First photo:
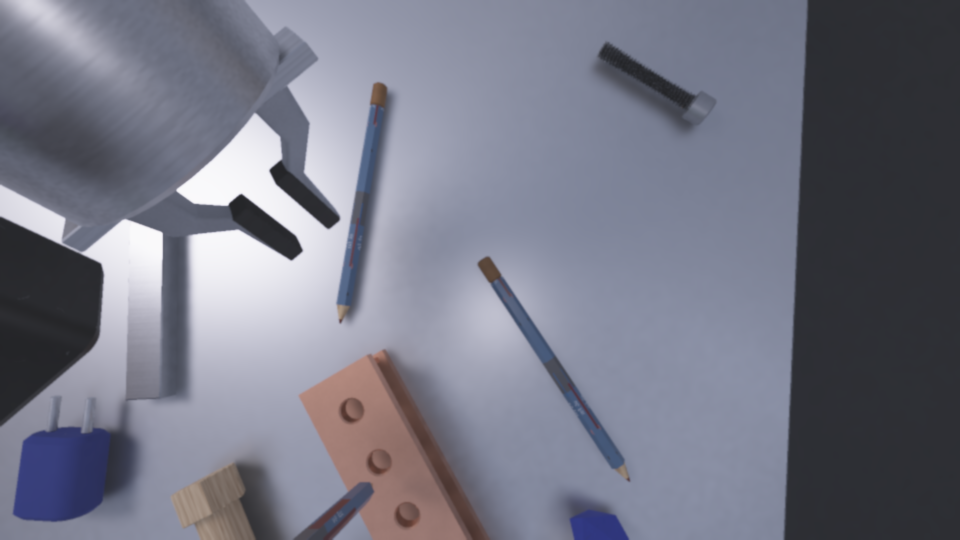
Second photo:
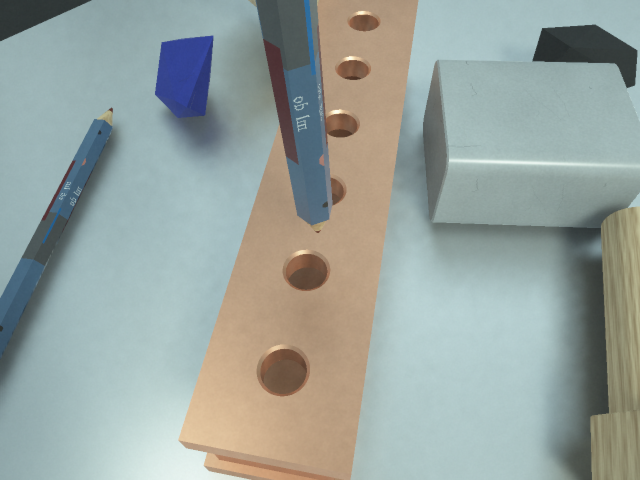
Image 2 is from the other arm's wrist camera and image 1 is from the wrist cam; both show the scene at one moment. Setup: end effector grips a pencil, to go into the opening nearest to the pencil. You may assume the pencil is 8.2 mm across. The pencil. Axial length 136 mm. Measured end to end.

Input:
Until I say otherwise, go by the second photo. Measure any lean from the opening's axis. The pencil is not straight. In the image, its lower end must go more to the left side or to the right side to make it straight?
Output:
left

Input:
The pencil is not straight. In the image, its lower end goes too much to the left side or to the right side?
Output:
right

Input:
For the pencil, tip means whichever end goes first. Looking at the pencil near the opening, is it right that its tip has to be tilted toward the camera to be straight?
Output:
Yes

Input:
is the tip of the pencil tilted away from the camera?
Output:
yes

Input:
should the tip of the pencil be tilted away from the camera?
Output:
no

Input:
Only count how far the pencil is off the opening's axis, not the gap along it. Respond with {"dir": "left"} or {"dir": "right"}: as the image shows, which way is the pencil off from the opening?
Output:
{"dir": "right"}

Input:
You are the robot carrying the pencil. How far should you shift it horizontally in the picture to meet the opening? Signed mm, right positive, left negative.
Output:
-3 mm

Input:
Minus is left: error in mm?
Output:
3 mm

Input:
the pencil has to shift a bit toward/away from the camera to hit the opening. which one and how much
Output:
toward, 4 mm

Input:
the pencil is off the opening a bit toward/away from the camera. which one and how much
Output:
away, 4 mm
